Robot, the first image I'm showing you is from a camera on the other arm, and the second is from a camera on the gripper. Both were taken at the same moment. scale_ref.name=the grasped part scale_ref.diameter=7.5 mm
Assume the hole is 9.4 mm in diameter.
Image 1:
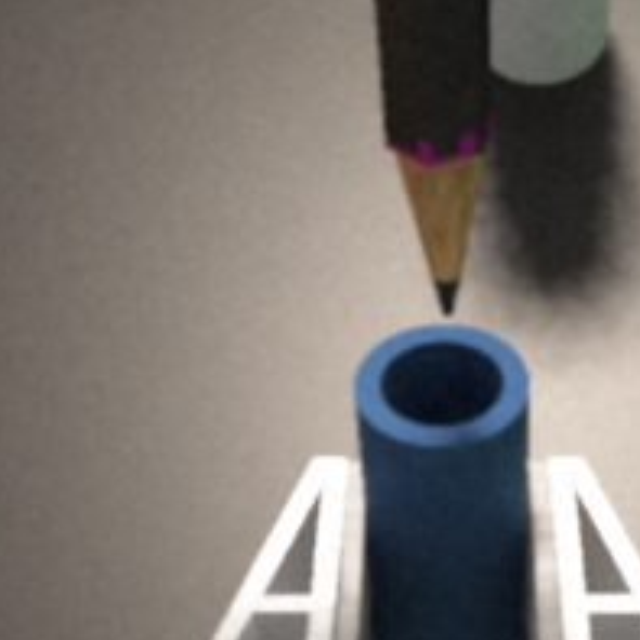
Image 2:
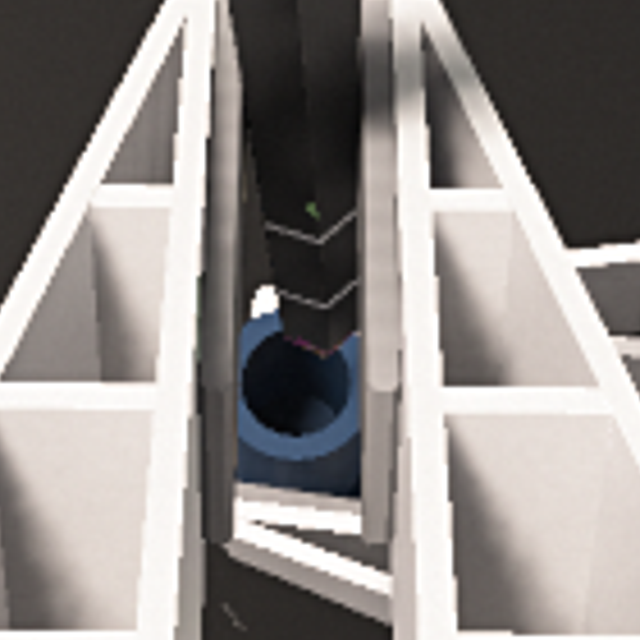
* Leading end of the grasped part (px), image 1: (448,313)
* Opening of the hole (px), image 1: (441,383)
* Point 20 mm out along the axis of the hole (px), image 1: (434,168)
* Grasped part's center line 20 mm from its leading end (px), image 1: (436,67)
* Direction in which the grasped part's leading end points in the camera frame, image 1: [0.04, 0.67, 0.75]
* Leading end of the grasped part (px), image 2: (325,353)
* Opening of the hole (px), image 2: (296,382)
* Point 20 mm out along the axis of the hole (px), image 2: (296,322)
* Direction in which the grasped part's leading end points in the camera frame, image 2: [0.02, 0.30, 0.95]
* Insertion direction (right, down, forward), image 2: [-0.02, 0.31, 0.95]
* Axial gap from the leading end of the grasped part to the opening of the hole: 9 mm
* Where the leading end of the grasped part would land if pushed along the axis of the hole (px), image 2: (323,379)
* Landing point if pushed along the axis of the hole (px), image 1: (450,404)

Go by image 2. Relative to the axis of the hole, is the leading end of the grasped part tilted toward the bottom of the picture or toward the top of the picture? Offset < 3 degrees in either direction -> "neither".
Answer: neither

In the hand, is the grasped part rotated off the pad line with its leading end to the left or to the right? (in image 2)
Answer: Right

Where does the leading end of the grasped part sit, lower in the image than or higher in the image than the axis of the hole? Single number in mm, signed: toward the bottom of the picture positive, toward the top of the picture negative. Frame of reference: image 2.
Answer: 0

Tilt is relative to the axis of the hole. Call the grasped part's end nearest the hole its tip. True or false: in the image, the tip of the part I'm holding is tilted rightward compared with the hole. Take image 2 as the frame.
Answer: True

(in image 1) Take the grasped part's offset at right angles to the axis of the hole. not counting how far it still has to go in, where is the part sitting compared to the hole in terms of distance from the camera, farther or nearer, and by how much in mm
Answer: nearer, 2 mm

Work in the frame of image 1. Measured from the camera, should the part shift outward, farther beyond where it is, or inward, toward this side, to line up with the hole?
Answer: Outward
